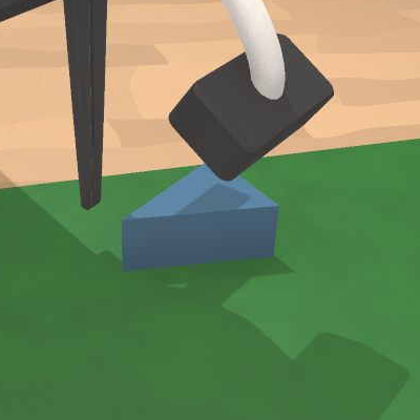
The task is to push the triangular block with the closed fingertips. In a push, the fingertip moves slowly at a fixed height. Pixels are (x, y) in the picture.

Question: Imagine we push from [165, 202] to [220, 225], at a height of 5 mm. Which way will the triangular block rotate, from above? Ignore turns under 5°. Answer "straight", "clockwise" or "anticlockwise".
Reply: clockwise

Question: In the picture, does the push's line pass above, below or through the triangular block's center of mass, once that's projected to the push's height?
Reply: Above it

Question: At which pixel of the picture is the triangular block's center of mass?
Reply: [204, 218]

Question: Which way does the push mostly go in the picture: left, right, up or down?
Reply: right
